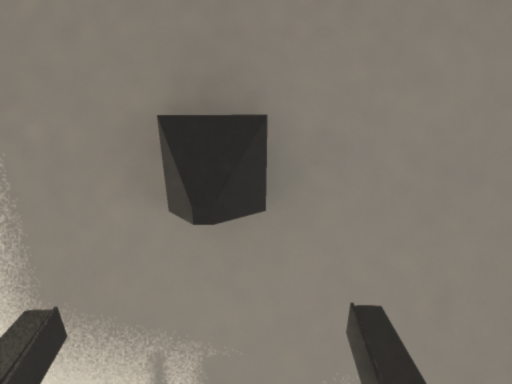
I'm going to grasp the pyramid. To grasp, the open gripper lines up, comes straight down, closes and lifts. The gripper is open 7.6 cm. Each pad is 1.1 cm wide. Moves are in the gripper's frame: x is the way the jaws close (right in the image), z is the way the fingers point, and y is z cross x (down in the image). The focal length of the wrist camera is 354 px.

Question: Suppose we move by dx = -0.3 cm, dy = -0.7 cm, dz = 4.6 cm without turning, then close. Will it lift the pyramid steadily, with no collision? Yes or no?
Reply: Yes

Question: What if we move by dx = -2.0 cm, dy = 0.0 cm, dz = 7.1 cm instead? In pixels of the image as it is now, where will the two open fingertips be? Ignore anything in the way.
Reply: [93, 198] and [264, 196]

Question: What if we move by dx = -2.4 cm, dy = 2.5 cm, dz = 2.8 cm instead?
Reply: [49, 312] and [256, 309]

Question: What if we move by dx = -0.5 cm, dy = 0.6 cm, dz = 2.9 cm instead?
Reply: [93, 270] and [311, 267]

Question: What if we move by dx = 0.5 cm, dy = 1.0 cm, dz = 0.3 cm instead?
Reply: [92, 338] and [357, 334]

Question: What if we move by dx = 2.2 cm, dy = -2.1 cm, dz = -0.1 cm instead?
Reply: [133, 258] and [450, 254]

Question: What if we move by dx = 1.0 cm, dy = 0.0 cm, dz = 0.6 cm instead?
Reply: [108, 303] and [377, 299]
